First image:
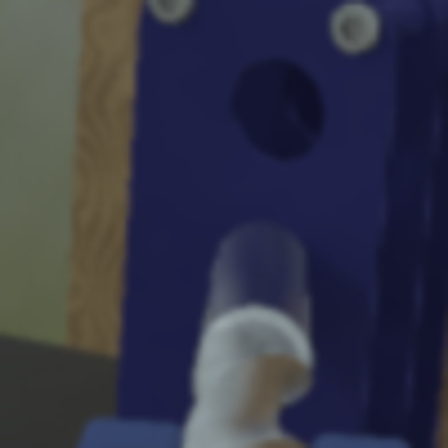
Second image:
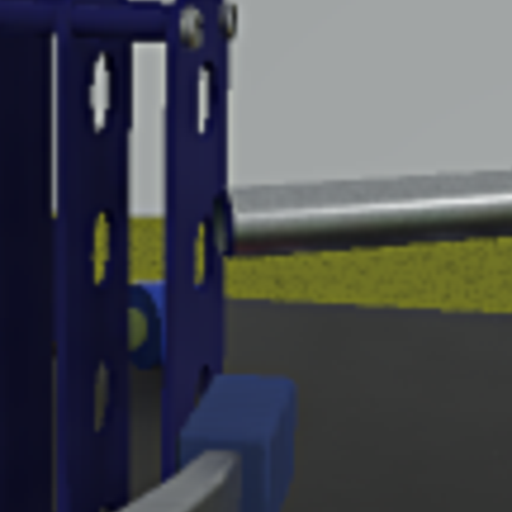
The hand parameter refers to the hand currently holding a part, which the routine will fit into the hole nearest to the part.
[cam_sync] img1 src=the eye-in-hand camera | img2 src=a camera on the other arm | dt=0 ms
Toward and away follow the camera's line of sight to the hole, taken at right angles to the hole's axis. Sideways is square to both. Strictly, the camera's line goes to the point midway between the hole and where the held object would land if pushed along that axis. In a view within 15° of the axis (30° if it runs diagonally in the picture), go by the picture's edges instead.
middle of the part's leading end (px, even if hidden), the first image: [261, 265]
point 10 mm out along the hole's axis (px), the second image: [264, 260]
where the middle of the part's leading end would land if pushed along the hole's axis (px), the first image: [268, 262]
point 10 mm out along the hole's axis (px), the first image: [228, 316]
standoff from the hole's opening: 2.2 mm
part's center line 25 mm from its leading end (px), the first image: [258, 304]
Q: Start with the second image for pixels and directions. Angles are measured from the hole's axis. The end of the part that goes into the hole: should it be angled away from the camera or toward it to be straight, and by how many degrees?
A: Away from the camera, 24°
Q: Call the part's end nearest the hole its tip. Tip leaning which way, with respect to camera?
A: Toward the camera.
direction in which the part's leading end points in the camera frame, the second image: [-0.91, 0.11, -0.41]
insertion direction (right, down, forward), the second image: [-1.00, -0.07, -0.02]
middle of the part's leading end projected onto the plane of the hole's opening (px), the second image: [206, 223]
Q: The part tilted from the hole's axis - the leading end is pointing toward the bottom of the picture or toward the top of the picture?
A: down
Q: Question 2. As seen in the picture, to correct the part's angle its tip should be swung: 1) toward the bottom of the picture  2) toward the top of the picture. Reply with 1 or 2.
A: 2
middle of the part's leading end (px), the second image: [219, 224]
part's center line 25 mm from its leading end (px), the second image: [362, 214]
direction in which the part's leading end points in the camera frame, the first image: [-0.05, -0.26, 0.96]
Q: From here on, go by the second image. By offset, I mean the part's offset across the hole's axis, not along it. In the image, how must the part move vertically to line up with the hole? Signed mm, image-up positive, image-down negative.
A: -5.5 mm
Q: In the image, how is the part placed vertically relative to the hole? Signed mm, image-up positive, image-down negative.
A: +5.5 mm
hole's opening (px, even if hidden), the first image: [261, 300]
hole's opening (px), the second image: [205, 255]
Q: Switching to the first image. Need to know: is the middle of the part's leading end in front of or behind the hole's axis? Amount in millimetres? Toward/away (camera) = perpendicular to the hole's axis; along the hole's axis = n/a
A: in front, 3.5 mm
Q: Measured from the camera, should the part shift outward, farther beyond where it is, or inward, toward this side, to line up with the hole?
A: Outward
